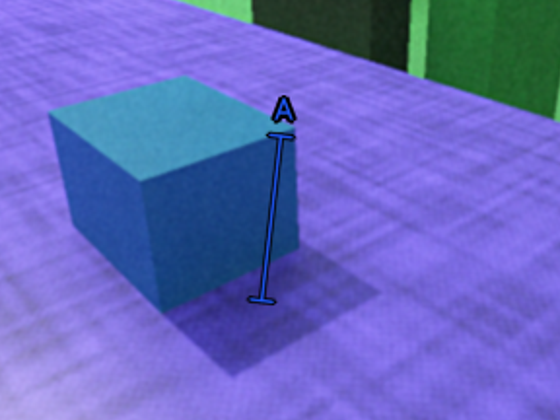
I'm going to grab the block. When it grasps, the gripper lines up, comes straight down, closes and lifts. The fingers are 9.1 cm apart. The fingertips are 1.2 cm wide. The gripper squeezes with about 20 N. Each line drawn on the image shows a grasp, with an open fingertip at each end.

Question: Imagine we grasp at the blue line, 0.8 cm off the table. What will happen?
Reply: It slips out as the fingers close.
